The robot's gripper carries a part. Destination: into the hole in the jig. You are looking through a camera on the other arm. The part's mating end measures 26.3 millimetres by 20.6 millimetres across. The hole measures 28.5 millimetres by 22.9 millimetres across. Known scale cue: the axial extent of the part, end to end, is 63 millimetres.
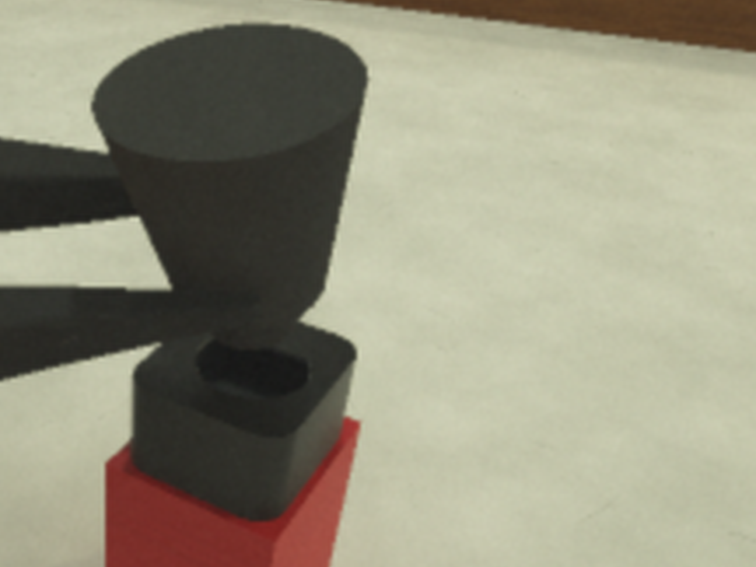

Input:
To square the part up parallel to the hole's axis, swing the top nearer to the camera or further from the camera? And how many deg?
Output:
12 deg further
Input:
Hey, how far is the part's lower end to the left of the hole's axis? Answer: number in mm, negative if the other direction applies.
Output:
1
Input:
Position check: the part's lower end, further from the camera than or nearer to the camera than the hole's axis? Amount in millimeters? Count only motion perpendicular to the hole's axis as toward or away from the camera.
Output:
2 mm further
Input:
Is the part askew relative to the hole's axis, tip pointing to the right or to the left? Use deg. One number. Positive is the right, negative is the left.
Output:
10
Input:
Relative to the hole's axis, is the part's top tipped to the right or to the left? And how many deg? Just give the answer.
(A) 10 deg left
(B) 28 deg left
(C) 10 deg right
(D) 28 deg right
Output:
A
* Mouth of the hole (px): (252, 362)
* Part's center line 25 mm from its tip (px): (243, 237)
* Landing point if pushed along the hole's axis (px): (247, 358)
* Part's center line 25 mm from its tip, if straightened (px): (263, 225)
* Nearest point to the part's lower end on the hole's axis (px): (257, 321)
